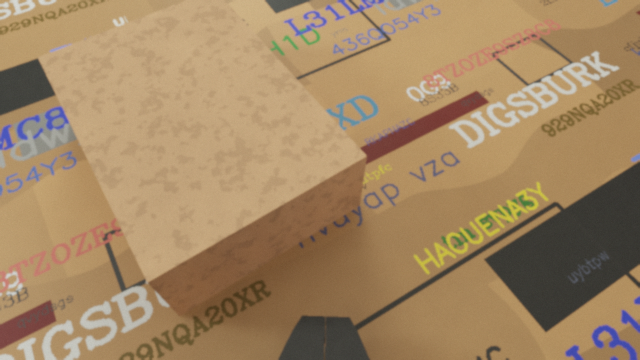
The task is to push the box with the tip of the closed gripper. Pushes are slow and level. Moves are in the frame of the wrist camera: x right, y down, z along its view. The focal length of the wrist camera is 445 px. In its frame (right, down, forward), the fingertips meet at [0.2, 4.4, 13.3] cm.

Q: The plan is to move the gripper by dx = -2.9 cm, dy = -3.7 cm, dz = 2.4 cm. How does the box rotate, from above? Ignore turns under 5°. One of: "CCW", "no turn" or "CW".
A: no turn
